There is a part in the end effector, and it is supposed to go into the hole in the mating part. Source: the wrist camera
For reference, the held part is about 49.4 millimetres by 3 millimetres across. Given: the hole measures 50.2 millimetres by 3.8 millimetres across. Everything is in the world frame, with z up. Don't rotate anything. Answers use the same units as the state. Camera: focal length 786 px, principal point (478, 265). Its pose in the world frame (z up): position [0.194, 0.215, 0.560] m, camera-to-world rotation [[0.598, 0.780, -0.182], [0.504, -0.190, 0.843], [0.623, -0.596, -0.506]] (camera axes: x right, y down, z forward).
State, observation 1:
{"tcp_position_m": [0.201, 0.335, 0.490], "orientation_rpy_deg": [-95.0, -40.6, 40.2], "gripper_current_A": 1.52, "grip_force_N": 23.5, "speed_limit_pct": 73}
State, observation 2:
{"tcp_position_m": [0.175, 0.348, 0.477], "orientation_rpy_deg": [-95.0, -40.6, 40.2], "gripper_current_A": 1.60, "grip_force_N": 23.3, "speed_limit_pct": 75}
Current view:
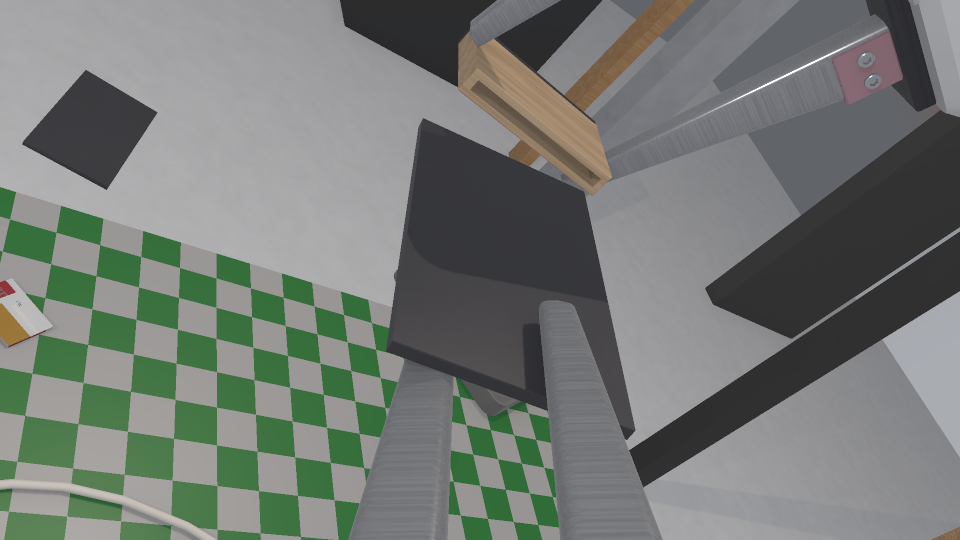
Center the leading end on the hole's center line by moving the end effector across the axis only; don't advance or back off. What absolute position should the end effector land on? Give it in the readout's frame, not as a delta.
[0.184, 0.355, 0.481]
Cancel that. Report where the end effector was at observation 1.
[0.201, 0.335, 0.490]
